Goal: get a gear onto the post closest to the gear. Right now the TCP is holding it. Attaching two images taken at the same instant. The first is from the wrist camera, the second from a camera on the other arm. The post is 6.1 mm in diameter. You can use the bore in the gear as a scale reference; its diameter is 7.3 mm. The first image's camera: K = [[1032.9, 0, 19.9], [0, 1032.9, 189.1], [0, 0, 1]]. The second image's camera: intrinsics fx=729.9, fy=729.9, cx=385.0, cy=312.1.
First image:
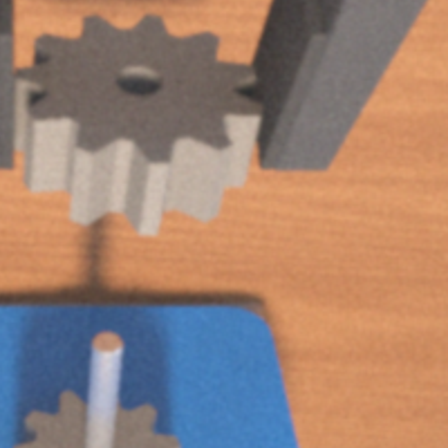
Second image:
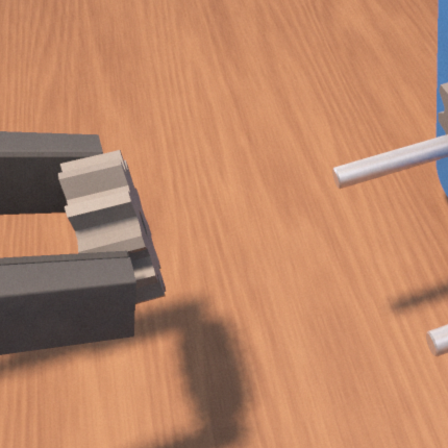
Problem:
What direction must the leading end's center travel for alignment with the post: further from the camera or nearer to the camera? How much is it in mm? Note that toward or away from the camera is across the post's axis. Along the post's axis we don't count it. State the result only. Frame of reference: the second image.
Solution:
2 mm further

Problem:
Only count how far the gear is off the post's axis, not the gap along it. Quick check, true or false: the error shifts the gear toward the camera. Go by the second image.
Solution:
True

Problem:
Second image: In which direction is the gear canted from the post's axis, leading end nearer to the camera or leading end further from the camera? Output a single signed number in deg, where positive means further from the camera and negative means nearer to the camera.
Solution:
-0.8

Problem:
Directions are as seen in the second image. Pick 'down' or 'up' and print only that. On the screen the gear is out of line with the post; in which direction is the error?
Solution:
up

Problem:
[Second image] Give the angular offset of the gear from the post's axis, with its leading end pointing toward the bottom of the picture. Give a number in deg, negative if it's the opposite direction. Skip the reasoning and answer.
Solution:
2.0

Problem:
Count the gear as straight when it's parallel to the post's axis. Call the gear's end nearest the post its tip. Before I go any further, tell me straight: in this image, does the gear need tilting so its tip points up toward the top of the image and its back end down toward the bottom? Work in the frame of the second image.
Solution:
Yes

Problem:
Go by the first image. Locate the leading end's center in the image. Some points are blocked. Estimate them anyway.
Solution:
(129, 151)

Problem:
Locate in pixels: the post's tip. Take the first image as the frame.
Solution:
(107, 342)

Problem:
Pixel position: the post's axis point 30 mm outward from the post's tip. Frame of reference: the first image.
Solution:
(117, 235)

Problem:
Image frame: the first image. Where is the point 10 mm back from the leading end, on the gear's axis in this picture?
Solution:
(135, 103)

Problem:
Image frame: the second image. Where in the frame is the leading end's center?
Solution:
(143, 224)

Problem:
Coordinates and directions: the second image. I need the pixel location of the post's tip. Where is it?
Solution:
(335, 178)

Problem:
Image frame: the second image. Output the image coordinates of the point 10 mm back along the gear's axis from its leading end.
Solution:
(104, 234)

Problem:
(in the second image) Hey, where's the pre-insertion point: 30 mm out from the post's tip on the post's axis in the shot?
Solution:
(230, 209)

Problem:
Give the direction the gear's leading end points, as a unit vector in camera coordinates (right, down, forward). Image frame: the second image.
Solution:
[0.94, -0.28, 0.21]

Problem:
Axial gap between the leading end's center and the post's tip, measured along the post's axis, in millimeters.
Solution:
52 mm

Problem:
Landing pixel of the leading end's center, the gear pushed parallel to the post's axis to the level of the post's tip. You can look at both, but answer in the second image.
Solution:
(334, 168)

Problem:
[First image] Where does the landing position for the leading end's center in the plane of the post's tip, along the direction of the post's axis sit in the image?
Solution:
(110, 354)
